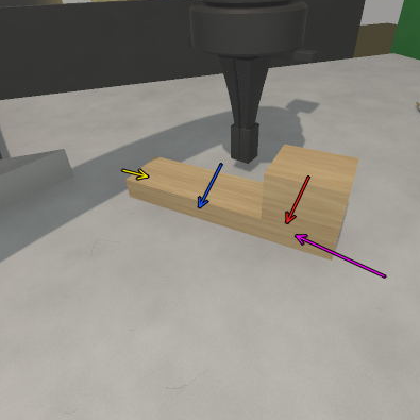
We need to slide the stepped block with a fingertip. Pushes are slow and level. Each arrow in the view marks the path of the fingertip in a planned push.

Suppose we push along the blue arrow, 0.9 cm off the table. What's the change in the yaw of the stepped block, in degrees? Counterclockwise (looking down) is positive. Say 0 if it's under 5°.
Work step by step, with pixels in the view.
The push goes from (221, 164) to (199, 206).
In the view, it goes mostly down.
The center of mass is at (256, 196). Projected to the push's height, it's at (255, 207).
The push's line passes left of the center of mass.
Pushing down, left of the center of mass, turns it counterclockwise.
Answer: 33
